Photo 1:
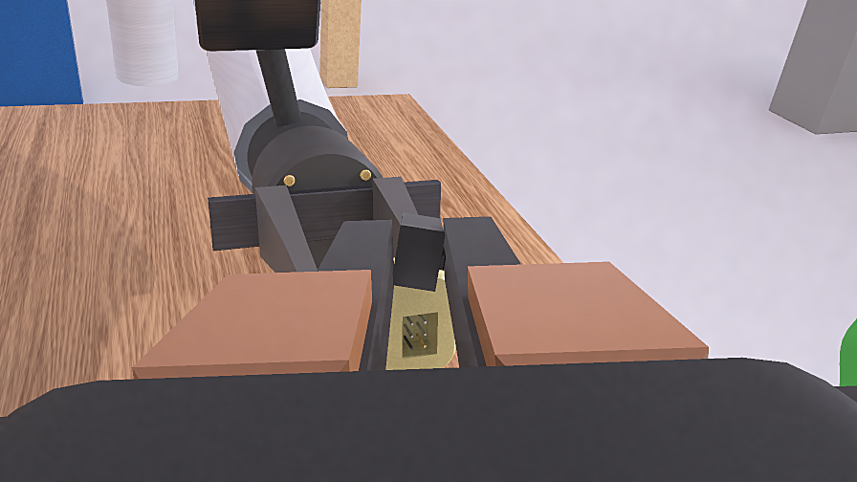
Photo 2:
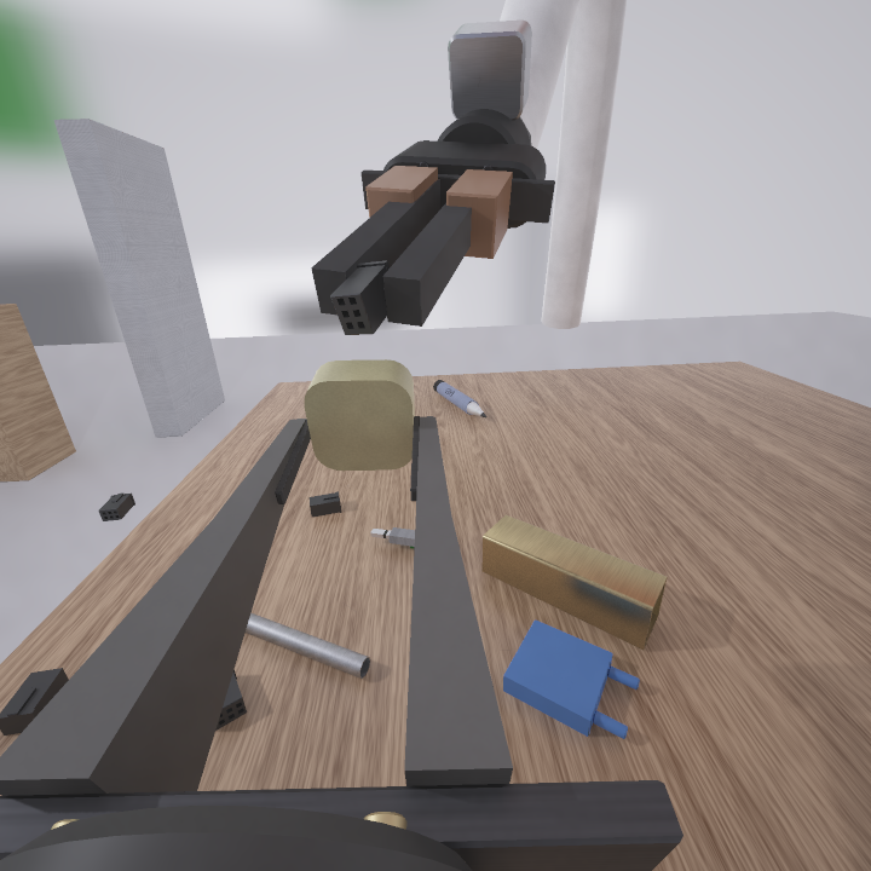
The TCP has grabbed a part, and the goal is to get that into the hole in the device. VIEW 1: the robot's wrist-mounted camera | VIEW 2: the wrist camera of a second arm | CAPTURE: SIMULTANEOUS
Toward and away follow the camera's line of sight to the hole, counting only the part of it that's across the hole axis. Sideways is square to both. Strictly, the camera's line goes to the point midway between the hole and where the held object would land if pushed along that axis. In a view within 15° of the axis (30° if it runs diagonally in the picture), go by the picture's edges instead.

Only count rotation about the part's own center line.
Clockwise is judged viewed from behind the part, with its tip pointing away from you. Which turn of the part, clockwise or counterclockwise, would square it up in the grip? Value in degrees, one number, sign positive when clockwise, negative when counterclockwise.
-11
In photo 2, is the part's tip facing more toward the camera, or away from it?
Toward
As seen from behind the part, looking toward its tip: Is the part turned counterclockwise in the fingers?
No
